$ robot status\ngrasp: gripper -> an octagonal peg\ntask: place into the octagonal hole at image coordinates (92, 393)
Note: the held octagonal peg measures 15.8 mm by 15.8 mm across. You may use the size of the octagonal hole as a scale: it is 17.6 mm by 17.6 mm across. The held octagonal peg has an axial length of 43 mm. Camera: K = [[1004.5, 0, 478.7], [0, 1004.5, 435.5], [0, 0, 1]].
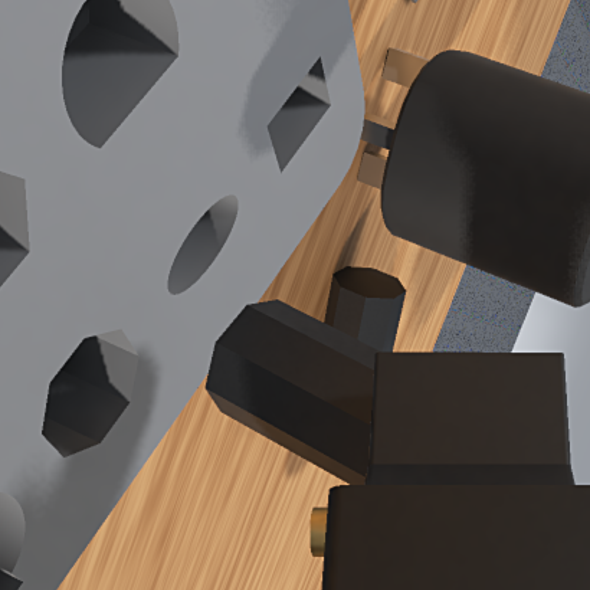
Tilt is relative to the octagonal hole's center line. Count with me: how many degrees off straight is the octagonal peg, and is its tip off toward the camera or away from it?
5 degrees, away from the camera.
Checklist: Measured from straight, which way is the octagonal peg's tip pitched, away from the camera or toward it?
The tip is pitched 5° away from the camera.
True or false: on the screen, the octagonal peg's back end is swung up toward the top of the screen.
False
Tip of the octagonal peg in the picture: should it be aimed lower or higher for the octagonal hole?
lower
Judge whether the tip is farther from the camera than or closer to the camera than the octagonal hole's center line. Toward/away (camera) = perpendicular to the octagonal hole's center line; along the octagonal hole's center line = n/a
farther
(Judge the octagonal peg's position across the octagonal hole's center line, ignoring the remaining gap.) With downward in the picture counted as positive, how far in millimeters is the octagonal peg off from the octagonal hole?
-13.3 mm
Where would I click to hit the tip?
(249,355)
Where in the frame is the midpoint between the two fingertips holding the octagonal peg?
(469,414)
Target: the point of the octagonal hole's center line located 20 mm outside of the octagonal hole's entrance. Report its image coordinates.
(217,451)
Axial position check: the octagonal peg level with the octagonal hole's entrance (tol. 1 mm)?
no
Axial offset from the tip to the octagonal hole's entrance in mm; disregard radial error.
16.7 mm
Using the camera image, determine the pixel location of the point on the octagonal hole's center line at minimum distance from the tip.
(196,442)
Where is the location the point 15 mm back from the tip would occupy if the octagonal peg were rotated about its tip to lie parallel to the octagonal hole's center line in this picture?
(345,398)
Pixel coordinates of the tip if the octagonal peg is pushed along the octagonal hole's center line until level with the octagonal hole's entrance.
(147,310)
